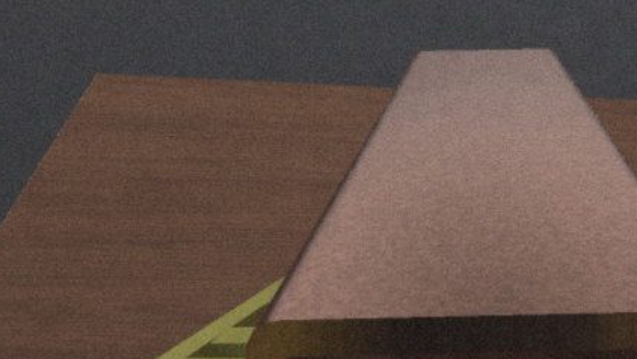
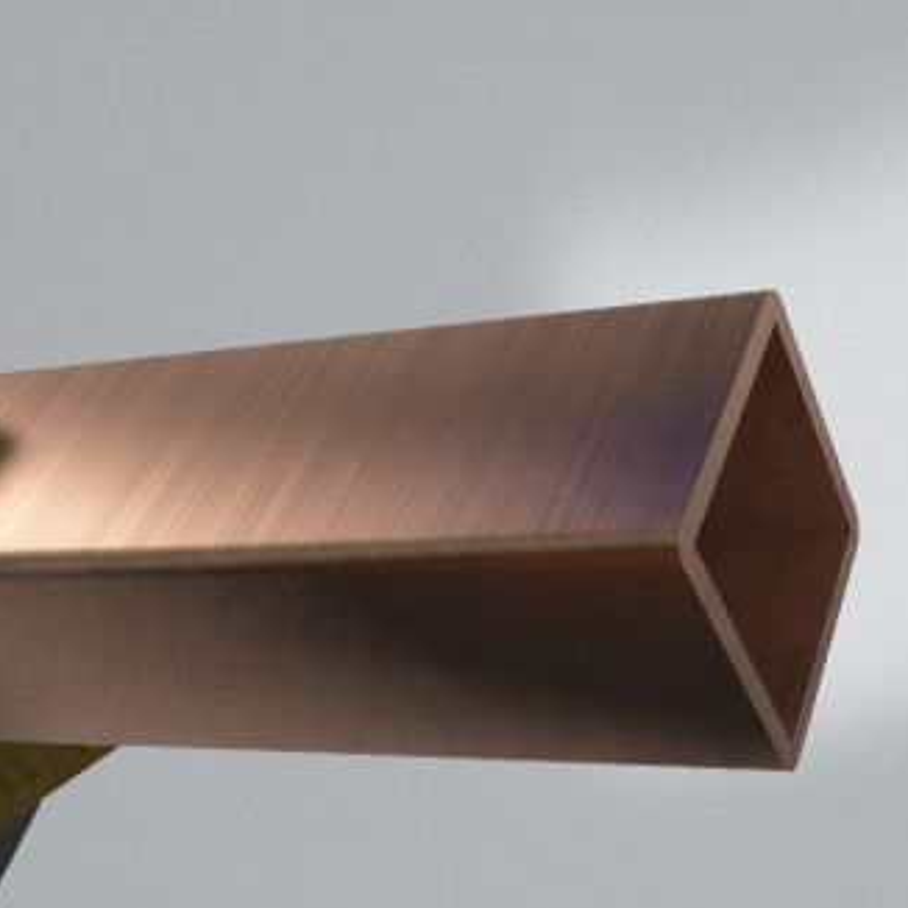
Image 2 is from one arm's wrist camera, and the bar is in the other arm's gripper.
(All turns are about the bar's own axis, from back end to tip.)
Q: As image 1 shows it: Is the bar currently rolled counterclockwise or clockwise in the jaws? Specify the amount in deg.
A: Counterclockwise, 1°
